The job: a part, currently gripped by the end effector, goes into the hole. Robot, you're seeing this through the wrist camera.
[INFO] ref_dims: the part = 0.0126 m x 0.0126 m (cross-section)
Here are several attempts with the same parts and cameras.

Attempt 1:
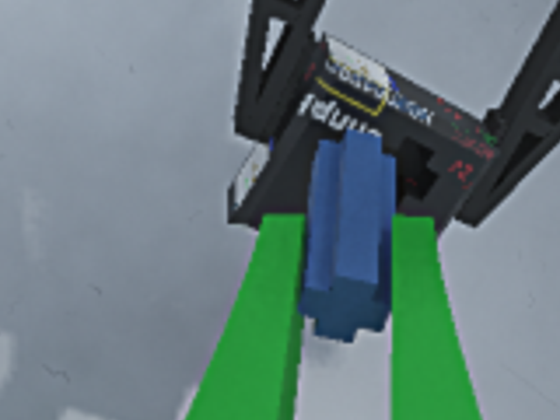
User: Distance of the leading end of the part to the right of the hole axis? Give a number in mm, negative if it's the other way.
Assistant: -7.1
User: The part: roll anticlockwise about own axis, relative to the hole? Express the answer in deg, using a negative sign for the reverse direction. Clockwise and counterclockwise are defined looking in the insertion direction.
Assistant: 16
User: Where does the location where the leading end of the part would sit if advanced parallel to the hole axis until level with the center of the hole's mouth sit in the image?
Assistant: [348, 142]

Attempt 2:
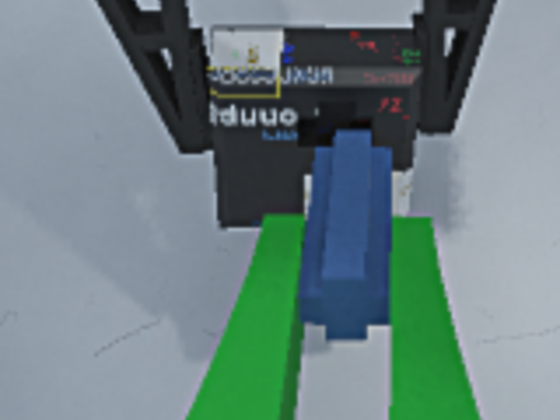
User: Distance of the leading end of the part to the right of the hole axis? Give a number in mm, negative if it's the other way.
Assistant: 2.8
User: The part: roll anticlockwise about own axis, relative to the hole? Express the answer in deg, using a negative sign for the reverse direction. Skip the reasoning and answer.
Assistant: 3
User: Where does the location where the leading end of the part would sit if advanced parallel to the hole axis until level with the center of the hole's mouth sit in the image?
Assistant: [350, 125]

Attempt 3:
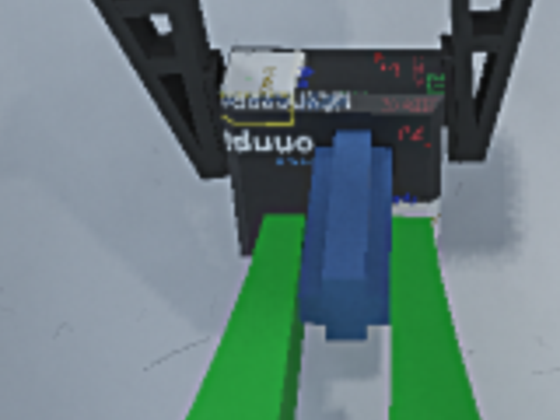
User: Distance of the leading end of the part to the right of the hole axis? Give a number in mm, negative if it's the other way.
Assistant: 0.0
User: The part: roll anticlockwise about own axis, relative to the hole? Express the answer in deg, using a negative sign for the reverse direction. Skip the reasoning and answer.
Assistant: 0
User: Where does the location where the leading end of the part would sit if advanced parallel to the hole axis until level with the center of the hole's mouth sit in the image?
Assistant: [354, 161]

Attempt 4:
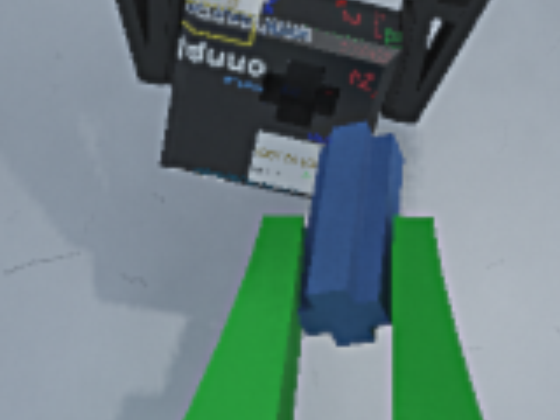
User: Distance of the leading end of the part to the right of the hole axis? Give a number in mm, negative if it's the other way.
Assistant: 11.4
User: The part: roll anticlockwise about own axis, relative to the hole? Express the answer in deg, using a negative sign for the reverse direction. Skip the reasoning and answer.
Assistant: 33
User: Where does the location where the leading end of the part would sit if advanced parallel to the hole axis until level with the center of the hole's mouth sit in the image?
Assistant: [364, 112]

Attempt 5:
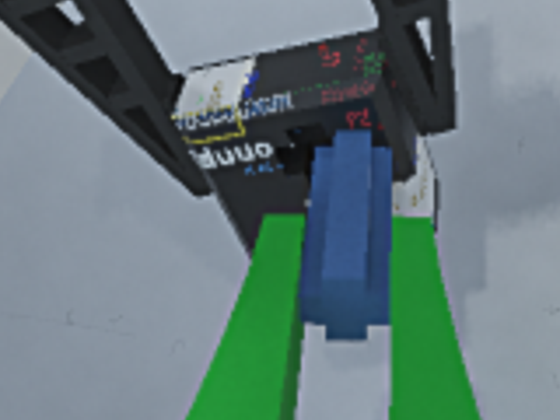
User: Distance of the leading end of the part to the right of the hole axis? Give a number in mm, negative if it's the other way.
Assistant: 6.4
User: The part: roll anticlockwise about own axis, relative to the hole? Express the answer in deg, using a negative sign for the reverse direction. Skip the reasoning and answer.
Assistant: -16
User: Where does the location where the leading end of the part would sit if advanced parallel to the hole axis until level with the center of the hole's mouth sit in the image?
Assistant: [354, 159]

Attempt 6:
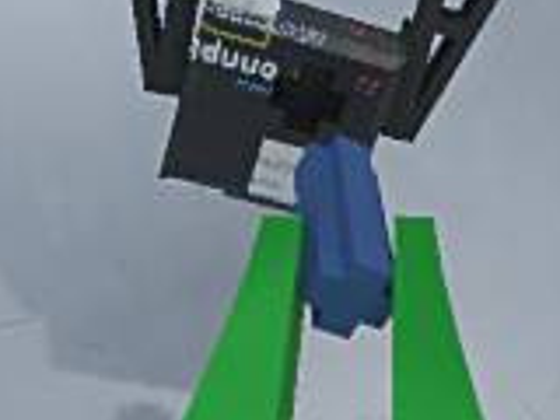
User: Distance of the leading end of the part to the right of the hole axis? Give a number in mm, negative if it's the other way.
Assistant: 4.4
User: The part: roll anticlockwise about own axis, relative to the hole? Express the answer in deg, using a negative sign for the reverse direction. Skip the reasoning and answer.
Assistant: -10
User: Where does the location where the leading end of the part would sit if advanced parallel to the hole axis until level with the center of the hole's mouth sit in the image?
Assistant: [333, 133]

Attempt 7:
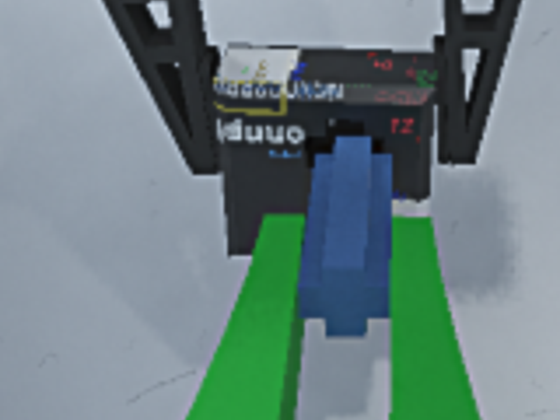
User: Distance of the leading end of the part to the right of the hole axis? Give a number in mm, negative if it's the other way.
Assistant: 1.9
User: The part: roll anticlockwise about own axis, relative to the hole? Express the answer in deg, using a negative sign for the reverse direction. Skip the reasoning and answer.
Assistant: 1
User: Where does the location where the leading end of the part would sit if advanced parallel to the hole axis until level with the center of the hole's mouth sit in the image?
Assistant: [354, 164]
